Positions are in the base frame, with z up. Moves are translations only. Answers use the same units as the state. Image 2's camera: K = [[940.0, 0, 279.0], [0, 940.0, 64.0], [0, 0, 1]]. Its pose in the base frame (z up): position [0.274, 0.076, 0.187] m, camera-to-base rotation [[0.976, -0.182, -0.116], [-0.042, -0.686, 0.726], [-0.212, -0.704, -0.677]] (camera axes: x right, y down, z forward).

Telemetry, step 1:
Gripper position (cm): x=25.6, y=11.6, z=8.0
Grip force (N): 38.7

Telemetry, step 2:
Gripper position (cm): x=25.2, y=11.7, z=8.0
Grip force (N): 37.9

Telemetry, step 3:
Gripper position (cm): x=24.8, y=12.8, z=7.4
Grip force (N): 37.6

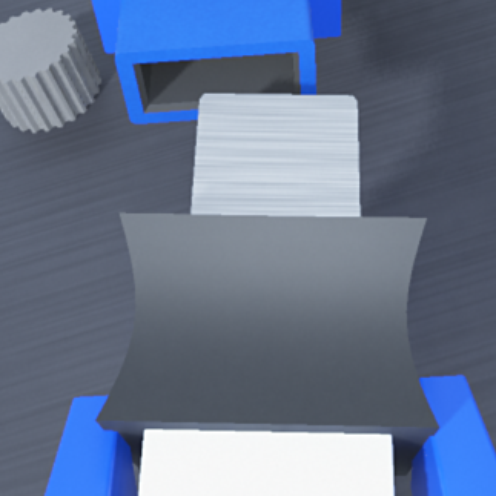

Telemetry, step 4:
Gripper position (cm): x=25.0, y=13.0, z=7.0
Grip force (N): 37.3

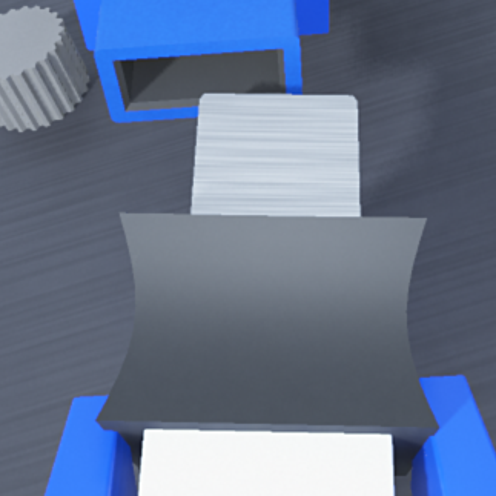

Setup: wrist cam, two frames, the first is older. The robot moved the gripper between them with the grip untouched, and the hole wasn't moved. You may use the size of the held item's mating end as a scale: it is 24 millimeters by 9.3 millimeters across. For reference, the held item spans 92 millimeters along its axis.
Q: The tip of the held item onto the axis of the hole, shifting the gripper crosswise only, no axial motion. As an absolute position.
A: x=23.8, y=13.0, z=7.3
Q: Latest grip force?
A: 37.3 N
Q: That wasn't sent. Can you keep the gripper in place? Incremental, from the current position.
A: x=0.0, y=0.0, z=0.0
